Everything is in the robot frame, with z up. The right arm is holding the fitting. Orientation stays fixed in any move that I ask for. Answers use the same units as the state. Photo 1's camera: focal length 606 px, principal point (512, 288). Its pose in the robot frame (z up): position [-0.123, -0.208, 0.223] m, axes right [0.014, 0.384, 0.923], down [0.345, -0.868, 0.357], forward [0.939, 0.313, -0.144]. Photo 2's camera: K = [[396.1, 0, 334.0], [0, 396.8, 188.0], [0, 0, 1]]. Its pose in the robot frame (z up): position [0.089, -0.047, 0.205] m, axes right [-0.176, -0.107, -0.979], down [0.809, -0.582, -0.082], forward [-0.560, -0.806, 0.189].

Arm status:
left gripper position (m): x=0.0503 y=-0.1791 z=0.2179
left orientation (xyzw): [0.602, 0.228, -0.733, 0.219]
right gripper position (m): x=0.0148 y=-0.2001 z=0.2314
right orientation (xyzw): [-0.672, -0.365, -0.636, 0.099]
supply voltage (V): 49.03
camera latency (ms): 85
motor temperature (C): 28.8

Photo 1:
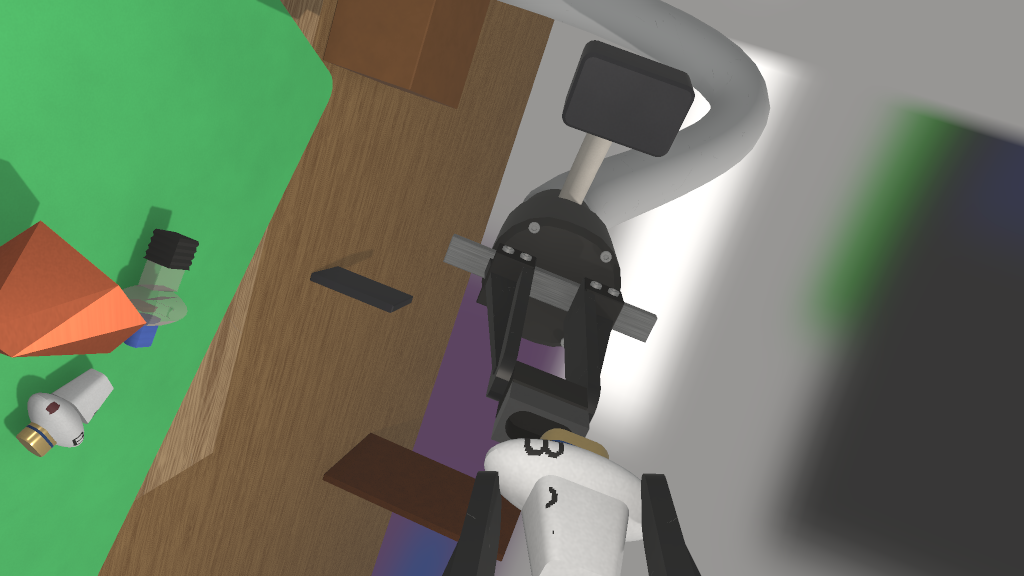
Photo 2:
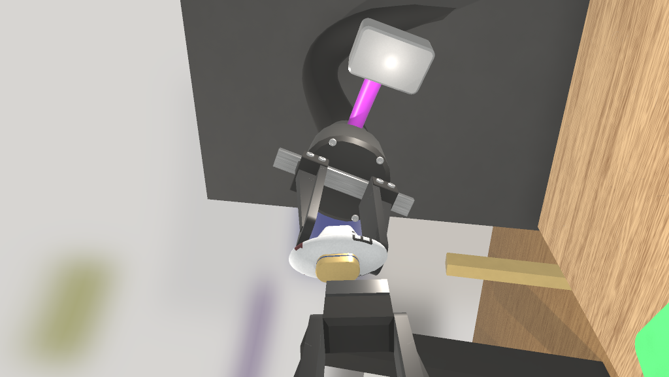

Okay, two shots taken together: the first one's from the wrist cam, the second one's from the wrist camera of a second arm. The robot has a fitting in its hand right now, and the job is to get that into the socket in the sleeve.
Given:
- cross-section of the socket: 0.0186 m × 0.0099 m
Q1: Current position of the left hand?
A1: x=0.0503 y=-0.1791 z=0.2179
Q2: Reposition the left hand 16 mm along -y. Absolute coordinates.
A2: x=0.0503 y=-0.1951 z=0.2179
